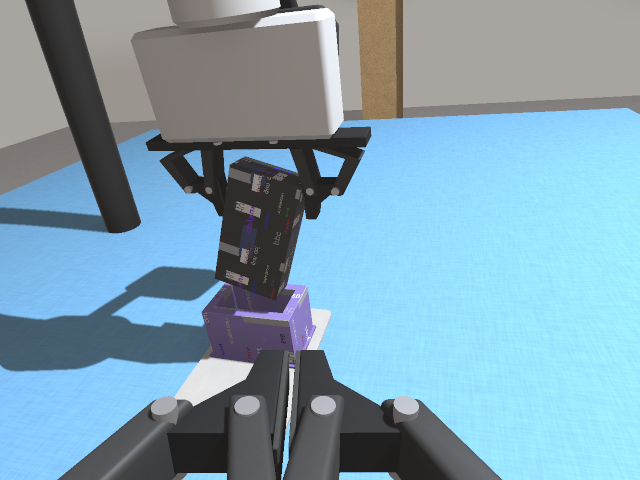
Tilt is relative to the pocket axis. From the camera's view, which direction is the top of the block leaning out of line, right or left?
Right

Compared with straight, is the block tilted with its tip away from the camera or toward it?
It's tilted with its tip away from the camera.

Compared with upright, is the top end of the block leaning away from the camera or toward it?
toward
